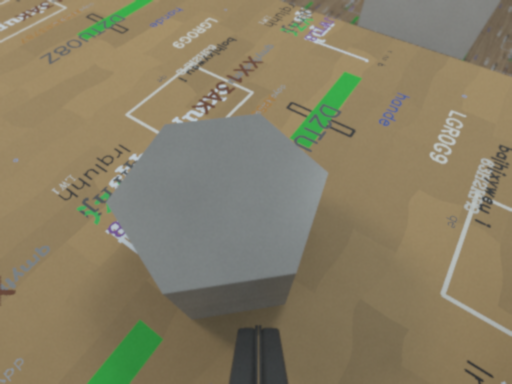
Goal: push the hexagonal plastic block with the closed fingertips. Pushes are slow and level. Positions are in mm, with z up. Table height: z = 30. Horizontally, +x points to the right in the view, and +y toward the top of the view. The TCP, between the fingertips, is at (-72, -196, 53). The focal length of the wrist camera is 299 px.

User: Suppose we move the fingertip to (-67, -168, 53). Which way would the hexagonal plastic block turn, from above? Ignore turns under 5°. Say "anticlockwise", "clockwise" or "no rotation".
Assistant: anticlockwise

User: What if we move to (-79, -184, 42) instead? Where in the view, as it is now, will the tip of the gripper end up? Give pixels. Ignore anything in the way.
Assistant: (240, 310)

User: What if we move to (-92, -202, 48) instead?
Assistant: (199, 361)

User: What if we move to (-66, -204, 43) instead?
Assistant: (274, 368)

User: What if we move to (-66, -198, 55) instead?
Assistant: (276, 348)
